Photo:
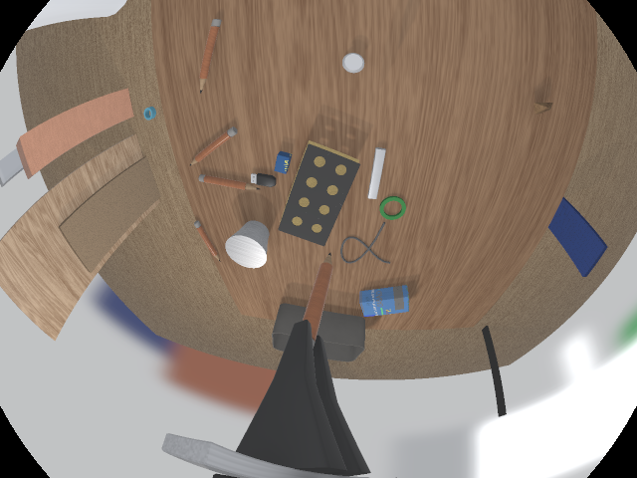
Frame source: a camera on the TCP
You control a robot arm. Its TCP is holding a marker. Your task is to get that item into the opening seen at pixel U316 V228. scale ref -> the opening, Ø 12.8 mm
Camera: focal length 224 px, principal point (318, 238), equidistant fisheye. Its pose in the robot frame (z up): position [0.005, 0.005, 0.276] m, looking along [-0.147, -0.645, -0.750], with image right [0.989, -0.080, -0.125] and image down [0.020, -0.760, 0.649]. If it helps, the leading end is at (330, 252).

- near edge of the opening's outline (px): (316, 223)
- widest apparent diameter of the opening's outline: 10 px
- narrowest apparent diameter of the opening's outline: 9 px
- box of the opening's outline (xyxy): [311, 223, 321, 233]
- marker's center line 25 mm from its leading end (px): (325, 270)
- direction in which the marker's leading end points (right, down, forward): [0.20, -0.52, 0.83]
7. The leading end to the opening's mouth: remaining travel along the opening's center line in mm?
Can't tell exactly at this size: about 74 to 103 mm. A closer look would help.
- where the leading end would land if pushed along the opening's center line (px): (329, 220)
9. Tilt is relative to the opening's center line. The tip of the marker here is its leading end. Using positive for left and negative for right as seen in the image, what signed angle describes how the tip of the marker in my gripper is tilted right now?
-10°
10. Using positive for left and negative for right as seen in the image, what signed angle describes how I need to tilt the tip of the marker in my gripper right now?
10°
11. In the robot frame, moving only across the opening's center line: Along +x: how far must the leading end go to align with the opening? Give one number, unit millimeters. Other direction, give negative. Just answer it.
-15.9
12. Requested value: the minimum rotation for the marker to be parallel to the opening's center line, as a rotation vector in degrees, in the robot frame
[-5, 10, -2]
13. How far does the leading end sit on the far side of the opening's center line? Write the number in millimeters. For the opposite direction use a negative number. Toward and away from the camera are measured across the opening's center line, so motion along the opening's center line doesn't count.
-11.2
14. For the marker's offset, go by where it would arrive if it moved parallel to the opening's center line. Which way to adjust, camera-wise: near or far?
Far.
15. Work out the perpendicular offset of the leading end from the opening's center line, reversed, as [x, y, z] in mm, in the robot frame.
[-15.9, -9.4, 4.3]
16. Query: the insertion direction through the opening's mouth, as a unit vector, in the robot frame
[-0.11, -0.25, -0.96]
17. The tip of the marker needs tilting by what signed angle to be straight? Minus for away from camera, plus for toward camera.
-6°
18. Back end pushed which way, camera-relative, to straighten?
Toward the camera.
